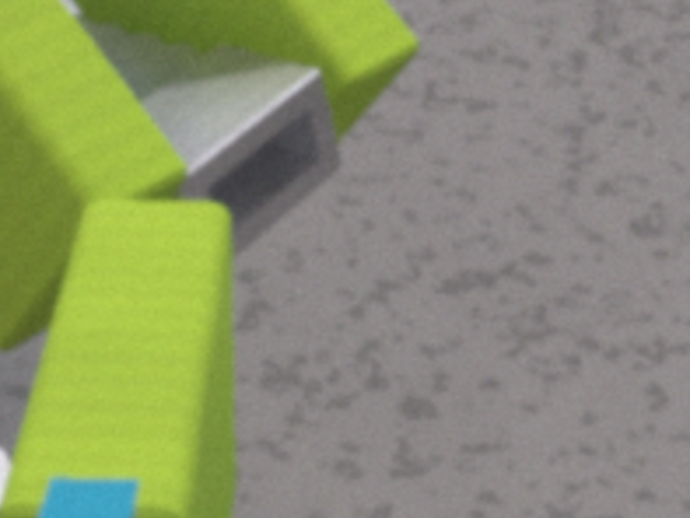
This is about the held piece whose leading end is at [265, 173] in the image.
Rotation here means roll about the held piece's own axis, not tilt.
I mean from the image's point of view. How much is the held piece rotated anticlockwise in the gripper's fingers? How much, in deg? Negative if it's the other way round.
10
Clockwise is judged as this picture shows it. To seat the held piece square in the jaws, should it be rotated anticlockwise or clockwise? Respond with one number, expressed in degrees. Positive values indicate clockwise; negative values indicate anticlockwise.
10
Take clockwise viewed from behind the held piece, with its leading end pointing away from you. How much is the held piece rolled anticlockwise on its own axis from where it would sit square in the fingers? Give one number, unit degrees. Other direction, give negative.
-10
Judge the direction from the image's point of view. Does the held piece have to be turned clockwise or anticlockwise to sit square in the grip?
Clockwise
